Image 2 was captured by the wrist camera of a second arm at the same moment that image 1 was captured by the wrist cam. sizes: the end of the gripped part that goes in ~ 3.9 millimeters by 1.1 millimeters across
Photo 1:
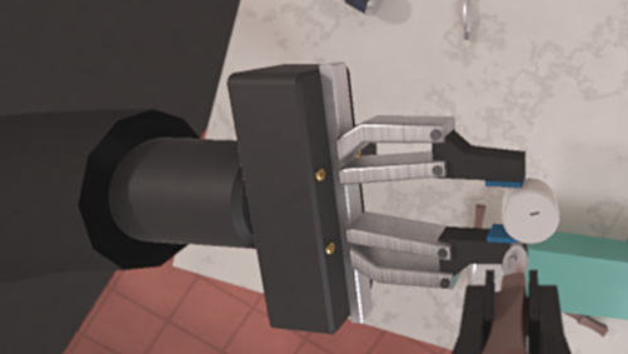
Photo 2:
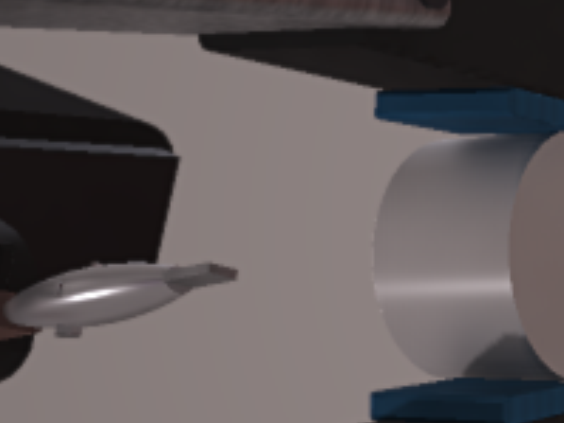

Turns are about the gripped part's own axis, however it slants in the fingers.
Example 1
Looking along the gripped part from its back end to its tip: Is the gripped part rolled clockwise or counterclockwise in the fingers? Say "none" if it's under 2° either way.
counterclockwise
